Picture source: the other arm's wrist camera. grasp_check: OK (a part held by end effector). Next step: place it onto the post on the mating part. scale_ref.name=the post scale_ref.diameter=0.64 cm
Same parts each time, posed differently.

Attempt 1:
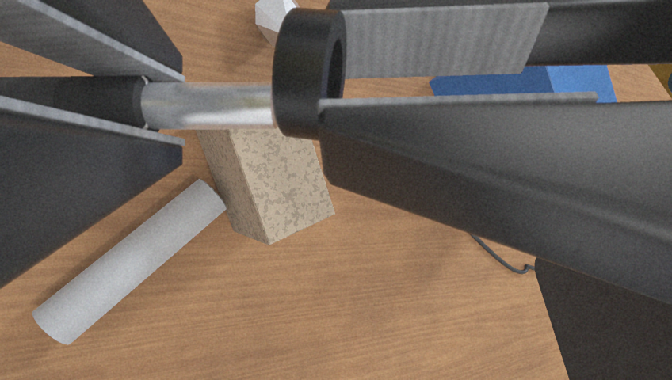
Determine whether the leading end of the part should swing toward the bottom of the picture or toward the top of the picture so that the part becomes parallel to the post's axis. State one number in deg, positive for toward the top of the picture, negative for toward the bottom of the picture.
-6
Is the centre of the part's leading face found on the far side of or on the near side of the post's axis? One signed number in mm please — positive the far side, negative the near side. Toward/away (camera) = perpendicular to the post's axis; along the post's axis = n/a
-3
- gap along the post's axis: 3 mm

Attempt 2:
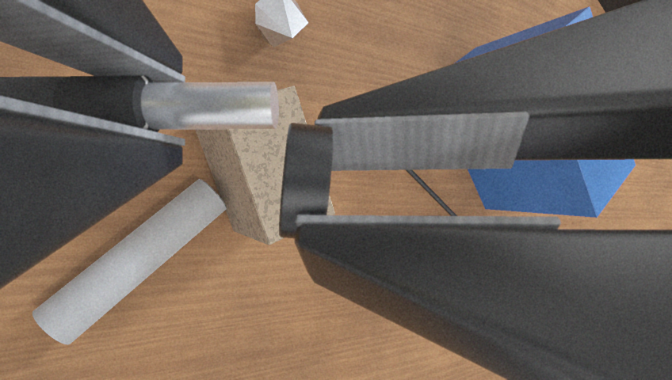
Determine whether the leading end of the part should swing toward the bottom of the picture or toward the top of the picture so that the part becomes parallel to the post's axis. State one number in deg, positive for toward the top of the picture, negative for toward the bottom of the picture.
-6
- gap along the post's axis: 1 mm
